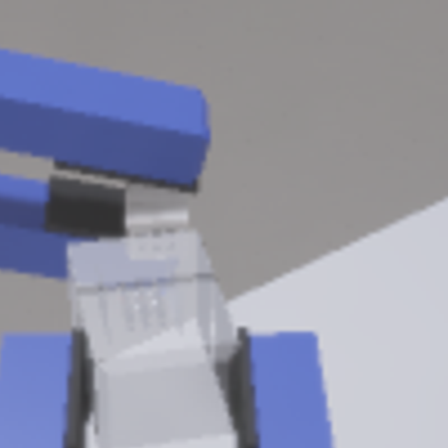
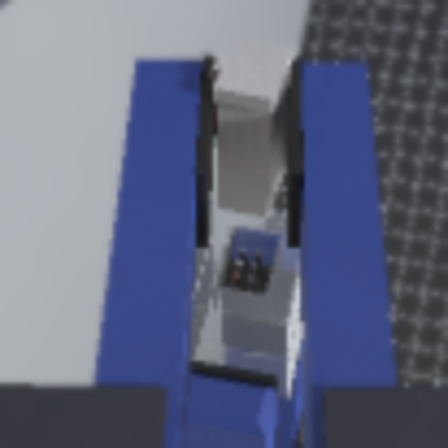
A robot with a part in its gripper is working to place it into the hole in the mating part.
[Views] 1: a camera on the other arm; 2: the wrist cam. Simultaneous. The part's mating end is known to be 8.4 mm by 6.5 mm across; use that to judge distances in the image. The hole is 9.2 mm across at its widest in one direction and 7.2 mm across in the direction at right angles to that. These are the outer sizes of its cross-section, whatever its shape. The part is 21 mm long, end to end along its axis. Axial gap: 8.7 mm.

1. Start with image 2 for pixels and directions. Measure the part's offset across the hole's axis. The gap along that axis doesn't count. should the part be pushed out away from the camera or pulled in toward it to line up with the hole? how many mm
pulled in toward the camera, 5 mm
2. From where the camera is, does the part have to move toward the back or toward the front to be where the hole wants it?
front
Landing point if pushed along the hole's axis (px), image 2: (253, 227)
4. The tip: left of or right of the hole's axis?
Right
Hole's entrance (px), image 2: (246, 259)
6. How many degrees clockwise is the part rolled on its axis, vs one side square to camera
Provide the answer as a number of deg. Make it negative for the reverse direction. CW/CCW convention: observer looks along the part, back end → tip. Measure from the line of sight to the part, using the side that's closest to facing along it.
14
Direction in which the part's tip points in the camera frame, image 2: [-0.05, 0.72, 0.69]
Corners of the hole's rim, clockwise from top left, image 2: (227, 225), (280, 235), (265, 294), (211, 284)
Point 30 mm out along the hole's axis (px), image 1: (98, 160)
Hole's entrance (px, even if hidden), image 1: (133, 282)
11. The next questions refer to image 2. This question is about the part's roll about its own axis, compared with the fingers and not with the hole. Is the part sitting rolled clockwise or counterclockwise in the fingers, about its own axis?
Clockwise
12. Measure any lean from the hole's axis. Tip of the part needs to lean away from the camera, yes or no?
Yes
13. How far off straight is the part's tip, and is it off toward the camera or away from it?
10°, toward the camera
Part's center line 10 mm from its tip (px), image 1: (158, 199)
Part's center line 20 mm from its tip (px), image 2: (253, 72)
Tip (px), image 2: (251, 191)
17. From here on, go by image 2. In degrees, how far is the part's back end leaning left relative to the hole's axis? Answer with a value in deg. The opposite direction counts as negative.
-3
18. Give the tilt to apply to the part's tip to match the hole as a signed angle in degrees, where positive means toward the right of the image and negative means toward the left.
+3°
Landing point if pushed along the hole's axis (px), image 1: (171, 279)
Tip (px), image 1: (158, 240)
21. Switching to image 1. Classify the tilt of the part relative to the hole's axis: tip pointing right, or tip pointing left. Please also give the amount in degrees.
Left, 10°
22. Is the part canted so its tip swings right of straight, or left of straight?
Left
